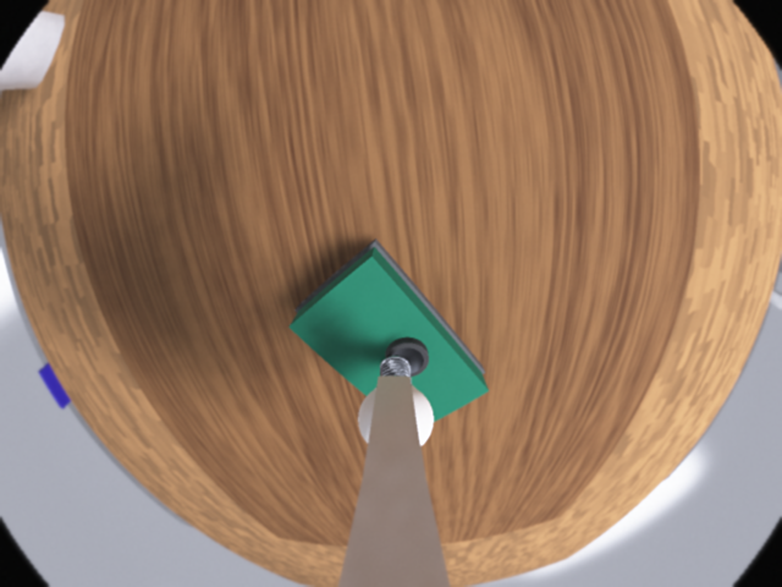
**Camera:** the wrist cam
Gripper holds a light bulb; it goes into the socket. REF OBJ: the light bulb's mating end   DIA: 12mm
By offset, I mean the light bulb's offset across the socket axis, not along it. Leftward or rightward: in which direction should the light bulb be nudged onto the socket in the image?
Rightward
